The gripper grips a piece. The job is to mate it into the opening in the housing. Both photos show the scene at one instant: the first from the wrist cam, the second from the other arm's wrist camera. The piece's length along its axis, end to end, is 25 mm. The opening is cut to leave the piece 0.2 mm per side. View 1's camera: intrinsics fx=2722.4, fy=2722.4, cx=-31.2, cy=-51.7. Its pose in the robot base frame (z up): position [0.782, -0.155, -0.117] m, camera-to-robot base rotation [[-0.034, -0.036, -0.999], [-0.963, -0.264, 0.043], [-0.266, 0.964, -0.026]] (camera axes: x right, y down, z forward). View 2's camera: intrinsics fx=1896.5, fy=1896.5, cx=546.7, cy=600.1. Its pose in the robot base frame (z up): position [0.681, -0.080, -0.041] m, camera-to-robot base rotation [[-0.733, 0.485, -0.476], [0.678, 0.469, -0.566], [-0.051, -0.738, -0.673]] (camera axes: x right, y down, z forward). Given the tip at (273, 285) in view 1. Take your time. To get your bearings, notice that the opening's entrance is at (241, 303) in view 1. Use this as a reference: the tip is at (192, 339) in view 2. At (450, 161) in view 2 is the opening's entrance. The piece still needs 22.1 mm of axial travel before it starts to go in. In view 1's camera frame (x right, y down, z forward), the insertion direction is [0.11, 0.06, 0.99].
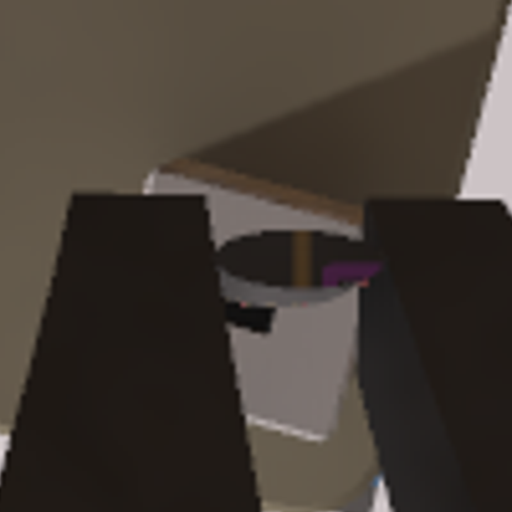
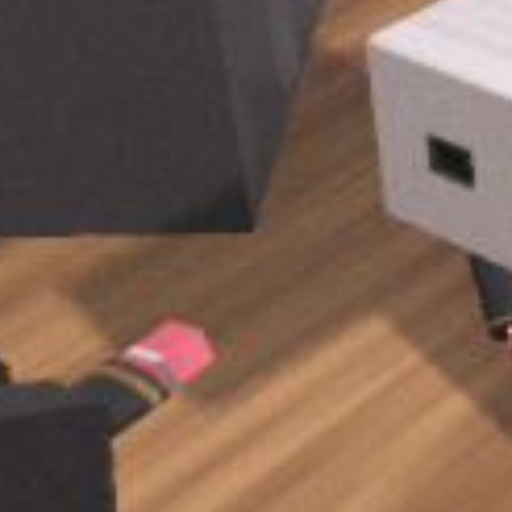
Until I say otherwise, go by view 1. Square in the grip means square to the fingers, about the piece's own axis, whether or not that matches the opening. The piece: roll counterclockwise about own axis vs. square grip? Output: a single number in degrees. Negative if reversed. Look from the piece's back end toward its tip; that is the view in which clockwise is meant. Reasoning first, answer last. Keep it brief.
Across its tip, its midline runs from (240, 284) to (306, 286)
Square in the fingers, that would run from (240, 285) to (306, 286)
So it's rolled about 1° clockwise
So: -1
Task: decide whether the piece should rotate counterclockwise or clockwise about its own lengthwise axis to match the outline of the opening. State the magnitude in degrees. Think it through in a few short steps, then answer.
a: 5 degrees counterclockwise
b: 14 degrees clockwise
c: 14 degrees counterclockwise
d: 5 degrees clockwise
Across its tip, its midline runs from (240, 284) to (306, 286)
Matched to the opening, that would run from (241, 276) to (305, 294)
So it's rolled about 14° counterclockwise
So: b
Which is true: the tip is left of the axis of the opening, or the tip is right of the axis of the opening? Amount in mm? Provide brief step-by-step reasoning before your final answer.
Tip at (273, 285), opening at (241, 303)
Gap along the axis ≈ 22.1 mm
Pushed straight in, it lands at (274, 262)
Its miss has a component of 33.8 px right
Scale that way ≈ 16.17 px/mm
Offset = 33.8 / 16.17 = 2.1 mm
So: right, 2.1 mm
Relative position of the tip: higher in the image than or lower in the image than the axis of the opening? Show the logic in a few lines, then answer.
Tip at (273, 285), opening at (241, 303)
Gap along the axis ≈ 22.1 mm
Pushed straight in, it lands at (274, 262)
Its miss has a component of 41.2 px up in the image
Scale that way ≈ 16.17 px/mm
Offset = 41.2 / 16.17 = 2.5 mm
So: higher
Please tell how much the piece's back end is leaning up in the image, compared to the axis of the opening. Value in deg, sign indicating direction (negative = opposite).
+6
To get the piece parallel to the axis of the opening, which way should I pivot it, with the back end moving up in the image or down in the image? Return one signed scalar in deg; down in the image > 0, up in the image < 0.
+6
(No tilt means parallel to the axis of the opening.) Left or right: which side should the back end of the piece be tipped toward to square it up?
Left
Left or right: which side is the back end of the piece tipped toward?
Right
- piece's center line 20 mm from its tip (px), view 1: (292, 264)
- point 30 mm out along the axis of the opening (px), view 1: (232, 345)
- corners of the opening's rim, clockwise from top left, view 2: (427, 135), (470, 153), (473, 188), (431, 169)
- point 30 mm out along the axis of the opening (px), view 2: (94, 365)
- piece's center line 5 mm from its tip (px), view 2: (131, 383)
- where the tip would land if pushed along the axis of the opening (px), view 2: (440, 194)
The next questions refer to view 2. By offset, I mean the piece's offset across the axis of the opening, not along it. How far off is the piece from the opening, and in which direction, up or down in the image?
1.6 mm down
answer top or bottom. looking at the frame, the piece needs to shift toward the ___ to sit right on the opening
top
